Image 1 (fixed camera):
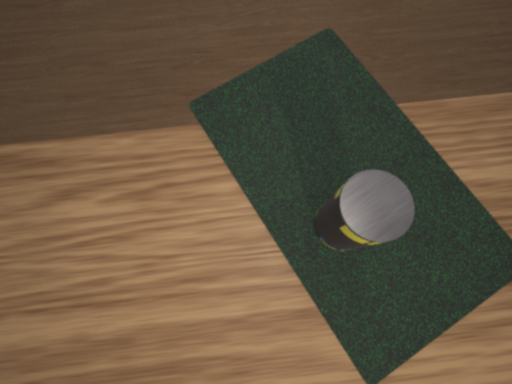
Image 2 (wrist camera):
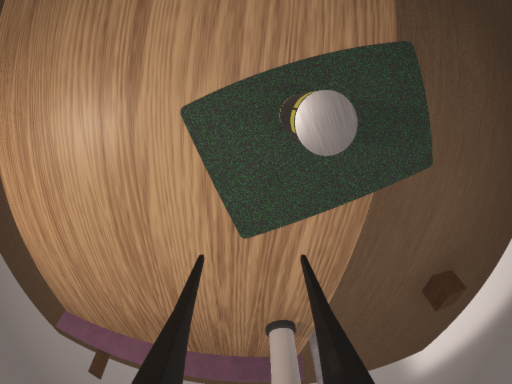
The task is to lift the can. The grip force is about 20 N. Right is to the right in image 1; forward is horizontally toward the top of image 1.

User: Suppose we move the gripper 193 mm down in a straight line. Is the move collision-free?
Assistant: Yes
